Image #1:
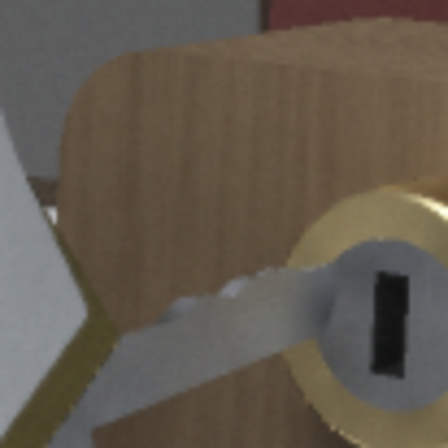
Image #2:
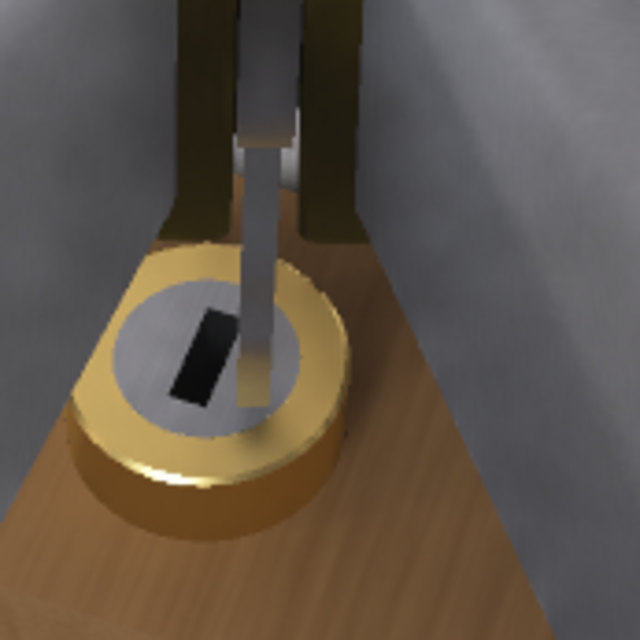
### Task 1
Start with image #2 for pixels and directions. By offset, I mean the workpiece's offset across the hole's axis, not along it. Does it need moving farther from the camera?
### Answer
Yes.
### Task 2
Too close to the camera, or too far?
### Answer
Too close.
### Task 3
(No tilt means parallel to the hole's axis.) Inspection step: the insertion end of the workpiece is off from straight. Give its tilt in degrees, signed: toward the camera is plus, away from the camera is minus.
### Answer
3°
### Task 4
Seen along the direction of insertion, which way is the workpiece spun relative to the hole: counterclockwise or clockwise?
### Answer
It's spun counterclockwise.
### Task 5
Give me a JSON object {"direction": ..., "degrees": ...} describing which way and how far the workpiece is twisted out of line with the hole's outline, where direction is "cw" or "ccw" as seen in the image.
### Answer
{"direction": "ccw", "degrees": 18}
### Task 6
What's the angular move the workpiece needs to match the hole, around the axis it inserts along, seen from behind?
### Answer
18 degrees clockwise
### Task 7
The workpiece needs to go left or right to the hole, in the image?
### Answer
Left
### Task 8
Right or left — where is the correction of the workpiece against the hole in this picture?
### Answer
Left
